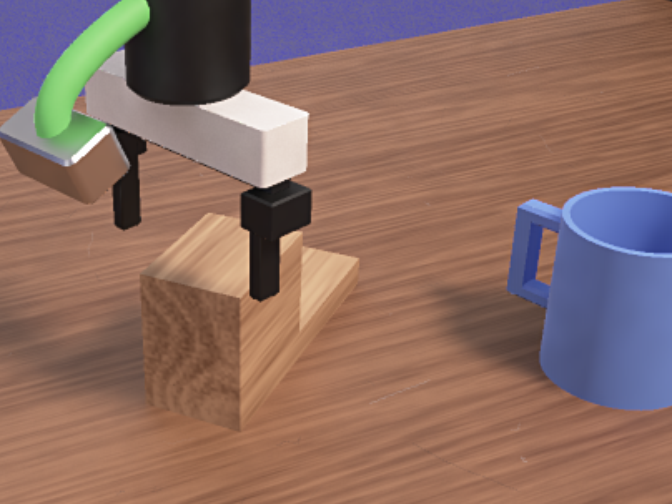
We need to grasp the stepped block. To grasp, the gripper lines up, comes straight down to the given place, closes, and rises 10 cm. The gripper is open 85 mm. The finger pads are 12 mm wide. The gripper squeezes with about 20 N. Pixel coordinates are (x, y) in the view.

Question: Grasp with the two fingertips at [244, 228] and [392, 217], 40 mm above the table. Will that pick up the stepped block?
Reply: No.
